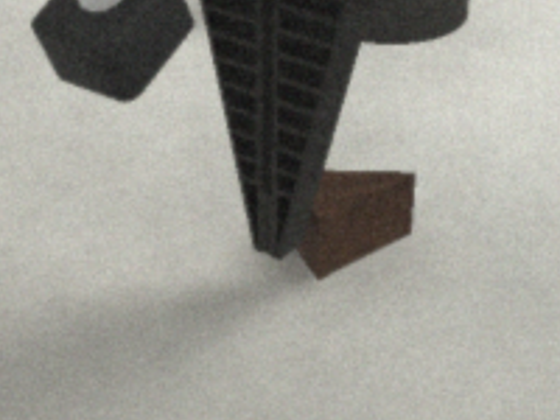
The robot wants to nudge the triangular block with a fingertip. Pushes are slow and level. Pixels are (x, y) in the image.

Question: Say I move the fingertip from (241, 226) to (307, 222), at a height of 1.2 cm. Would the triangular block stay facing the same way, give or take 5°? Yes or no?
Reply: Yes
